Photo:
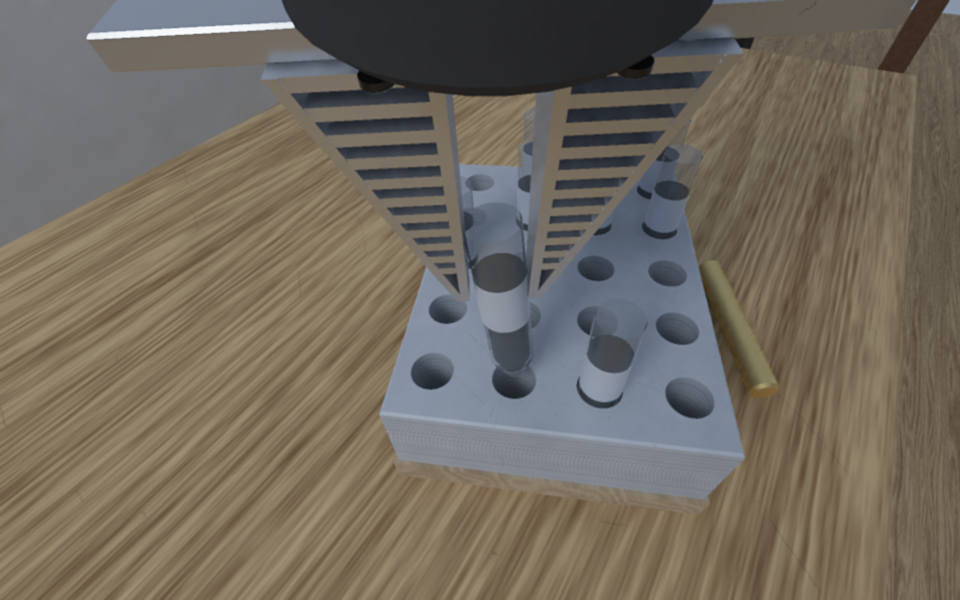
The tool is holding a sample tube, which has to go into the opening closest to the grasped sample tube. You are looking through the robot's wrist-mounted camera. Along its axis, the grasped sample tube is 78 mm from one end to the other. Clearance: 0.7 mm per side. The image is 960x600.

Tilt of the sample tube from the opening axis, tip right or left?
Right
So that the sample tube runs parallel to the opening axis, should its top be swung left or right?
Right
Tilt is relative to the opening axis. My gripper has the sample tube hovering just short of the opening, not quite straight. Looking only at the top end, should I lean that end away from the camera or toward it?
Away from the camera.
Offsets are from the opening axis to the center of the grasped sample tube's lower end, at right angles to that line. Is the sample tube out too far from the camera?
Yes
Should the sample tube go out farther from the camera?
No
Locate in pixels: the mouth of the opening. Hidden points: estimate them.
[514, 379]
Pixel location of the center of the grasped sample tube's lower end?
[514, 373]
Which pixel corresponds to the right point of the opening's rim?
[536, 380]
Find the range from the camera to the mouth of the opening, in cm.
18.3 cm
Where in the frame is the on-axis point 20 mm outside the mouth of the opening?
[514, 350]
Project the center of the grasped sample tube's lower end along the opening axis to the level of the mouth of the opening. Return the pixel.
[514, 375]
